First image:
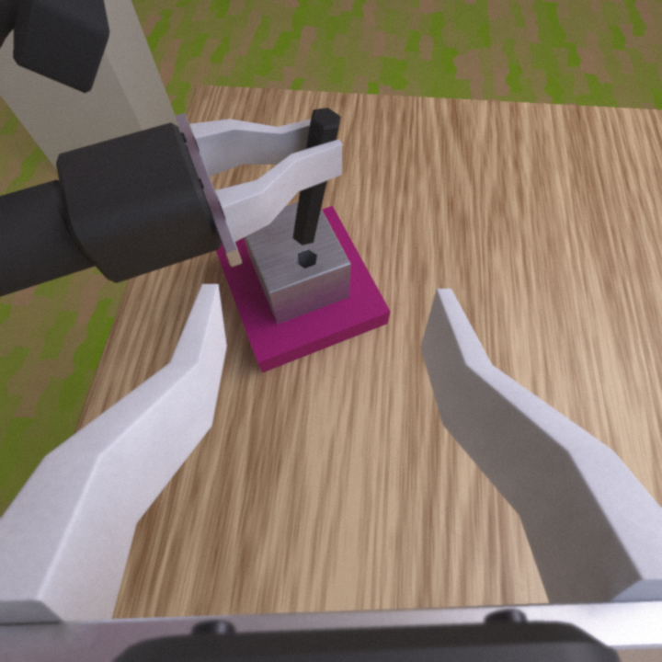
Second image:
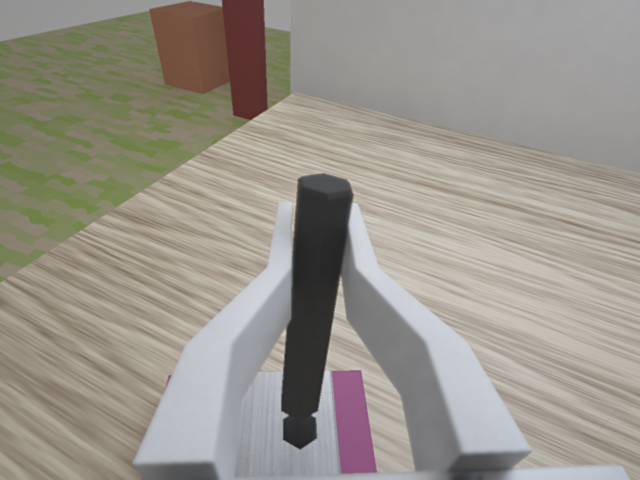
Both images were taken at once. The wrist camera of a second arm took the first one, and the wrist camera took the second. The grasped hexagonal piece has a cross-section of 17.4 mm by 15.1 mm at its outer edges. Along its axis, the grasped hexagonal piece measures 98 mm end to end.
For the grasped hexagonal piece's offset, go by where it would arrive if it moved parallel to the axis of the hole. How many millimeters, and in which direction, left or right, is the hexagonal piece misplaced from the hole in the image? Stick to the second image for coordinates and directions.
0.8 mm, left
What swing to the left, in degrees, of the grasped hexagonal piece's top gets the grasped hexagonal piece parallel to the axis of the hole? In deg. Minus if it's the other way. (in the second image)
2
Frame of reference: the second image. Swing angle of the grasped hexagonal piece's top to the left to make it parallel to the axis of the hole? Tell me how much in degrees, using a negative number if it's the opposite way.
2
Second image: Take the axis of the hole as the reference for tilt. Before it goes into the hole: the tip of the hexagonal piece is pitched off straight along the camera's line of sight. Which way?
Toward the lens
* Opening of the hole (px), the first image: (306, 258)
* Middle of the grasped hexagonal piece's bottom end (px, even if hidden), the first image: (303, 236)
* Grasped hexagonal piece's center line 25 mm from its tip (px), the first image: (308, 212)
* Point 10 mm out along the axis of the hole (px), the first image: (305, 250)
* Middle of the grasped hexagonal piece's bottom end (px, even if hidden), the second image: (299, 403)
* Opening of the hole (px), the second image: (299, 428)
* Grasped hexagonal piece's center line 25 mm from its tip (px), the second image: (304, 362)
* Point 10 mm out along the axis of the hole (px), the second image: (300, 419)
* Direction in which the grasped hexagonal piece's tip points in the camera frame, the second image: [-0.10, 0.85, 0.52]
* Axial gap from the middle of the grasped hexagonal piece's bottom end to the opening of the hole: 25.5 mm
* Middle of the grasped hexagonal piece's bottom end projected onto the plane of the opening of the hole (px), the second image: (297, 428)
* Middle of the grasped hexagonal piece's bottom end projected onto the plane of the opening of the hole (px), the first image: (306, 257)
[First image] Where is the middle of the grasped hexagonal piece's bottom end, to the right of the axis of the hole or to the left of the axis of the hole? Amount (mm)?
0.1 mm left
